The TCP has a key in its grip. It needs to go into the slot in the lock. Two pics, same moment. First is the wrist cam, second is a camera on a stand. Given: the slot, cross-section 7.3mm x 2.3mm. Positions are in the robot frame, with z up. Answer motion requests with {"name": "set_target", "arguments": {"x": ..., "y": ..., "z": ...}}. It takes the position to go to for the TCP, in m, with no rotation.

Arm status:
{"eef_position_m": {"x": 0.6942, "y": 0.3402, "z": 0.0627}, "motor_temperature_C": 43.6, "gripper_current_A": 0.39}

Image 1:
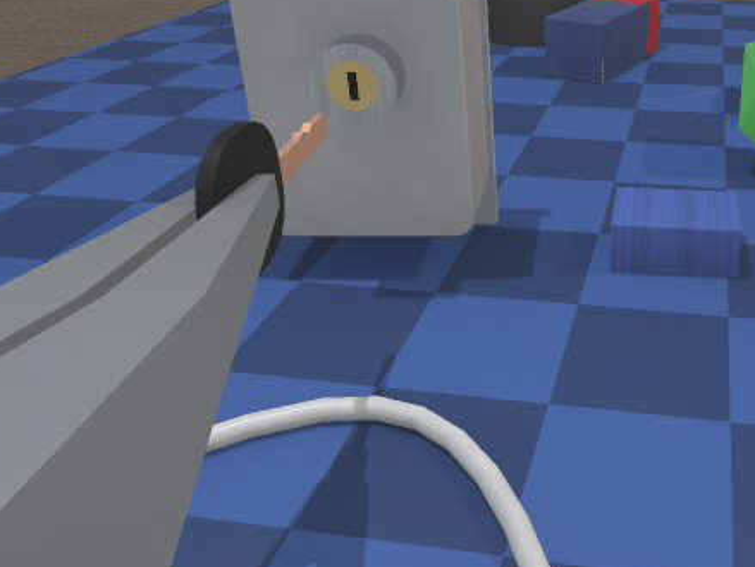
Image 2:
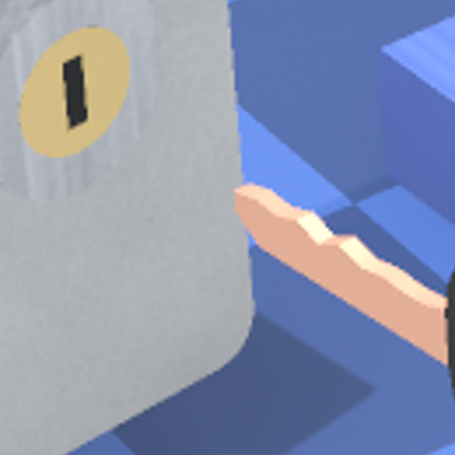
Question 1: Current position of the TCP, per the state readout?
{"x": 0.6942, "y": 0.3402, "z": 0.0627}
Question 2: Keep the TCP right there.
{"name": "set_target", "arguments": {"x": 0.6942, "y": 0.3402, "z": 0.0627}}
